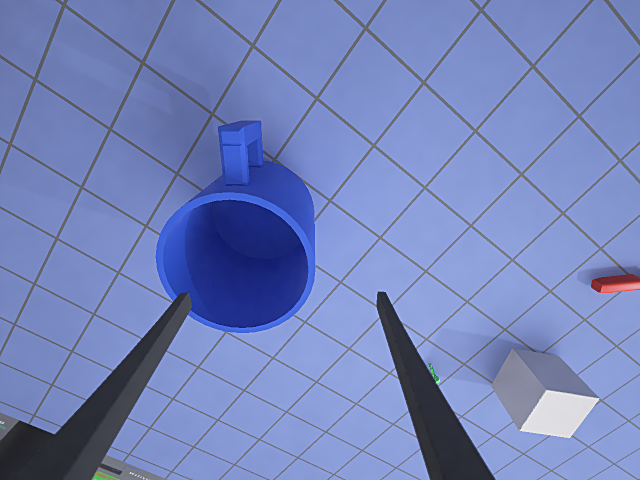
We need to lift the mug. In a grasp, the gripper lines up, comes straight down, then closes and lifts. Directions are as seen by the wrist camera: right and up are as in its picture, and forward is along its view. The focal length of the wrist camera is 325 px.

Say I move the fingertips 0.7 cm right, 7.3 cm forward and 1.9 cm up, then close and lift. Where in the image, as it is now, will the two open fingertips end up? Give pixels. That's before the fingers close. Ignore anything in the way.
(253, 243) and (367, 243)

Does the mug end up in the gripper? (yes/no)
yes

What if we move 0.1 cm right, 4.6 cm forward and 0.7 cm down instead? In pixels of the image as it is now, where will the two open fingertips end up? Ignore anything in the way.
(230, 296) and (362, 296)

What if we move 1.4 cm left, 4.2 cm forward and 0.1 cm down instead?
(197, 286) and (333, 285)

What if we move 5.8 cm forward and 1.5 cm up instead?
(234, 251) and (357, 251)

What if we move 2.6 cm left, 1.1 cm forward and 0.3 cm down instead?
(133, 302) and (303, 301)

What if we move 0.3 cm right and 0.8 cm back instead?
(189, 303) and (389, 302)

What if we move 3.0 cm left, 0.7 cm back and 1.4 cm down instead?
(90, 345) and (289, 344)

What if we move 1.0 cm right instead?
(220, 298) and (406, 297)

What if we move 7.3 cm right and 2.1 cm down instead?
(401, 360) and (585, 358)
